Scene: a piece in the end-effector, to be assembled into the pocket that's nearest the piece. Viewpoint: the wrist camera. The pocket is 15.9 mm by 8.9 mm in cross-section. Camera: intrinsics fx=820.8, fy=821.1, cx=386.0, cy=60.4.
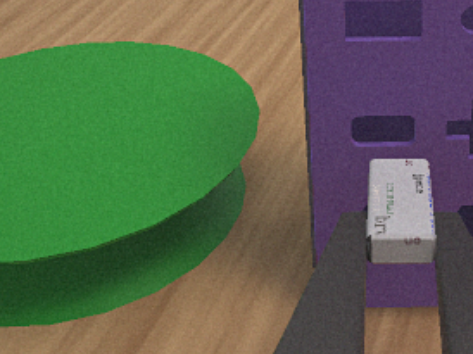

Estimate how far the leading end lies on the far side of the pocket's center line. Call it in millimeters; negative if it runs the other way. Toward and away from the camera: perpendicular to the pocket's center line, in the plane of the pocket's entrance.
5

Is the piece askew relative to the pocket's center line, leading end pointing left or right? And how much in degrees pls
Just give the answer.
2° right

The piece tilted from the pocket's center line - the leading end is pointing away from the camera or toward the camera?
away

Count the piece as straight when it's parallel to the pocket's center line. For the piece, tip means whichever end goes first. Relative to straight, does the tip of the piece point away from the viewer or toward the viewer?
away
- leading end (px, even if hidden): (399, 170)
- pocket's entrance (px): (383, 131)
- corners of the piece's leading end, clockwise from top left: (372, 160), (426, 160), (425, 181), (372, 181)
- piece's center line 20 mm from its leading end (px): (400, 218)
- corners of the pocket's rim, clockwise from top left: (350, 116), (416, 115), (415, 145), (351, 147)
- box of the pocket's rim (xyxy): [350, 115, 416, 147]
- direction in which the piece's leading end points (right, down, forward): [0.00, -0.40, 0.92]
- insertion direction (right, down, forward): [-0.03, -0.47, 0.88]
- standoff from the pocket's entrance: 9 mm
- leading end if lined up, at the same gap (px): (384, 152)
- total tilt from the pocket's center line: 5°
